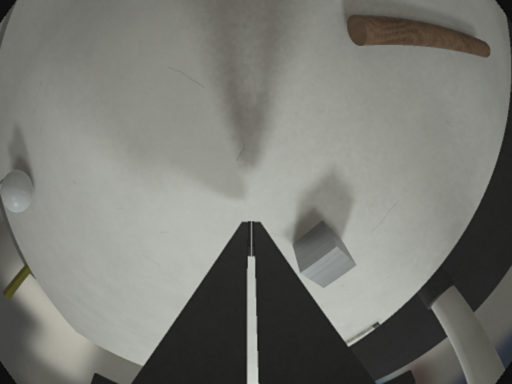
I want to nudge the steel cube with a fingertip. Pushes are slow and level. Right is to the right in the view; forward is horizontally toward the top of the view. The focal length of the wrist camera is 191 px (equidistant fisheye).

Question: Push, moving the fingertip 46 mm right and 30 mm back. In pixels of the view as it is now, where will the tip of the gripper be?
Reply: (315, 257)

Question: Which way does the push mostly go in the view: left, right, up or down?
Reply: right

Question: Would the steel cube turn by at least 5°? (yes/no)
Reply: no

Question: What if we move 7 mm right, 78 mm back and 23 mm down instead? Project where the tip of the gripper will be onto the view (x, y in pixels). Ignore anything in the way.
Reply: (260, 278)
